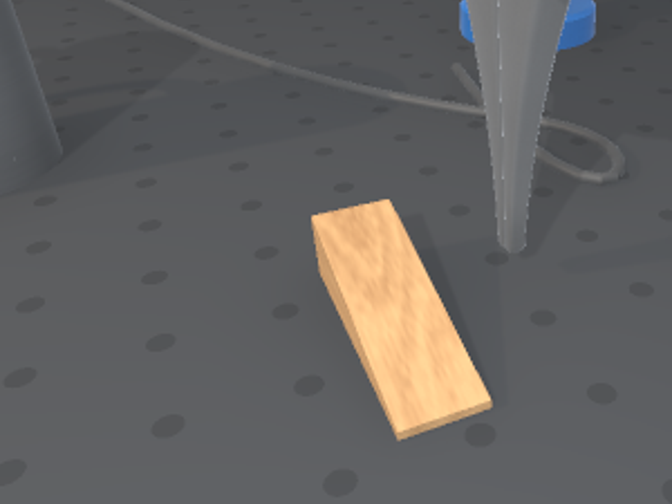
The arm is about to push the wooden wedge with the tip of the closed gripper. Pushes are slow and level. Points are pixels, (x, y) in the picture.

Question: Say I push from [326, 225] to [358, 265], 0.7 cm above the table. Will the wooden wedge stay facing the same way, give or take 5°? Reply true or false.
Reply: true
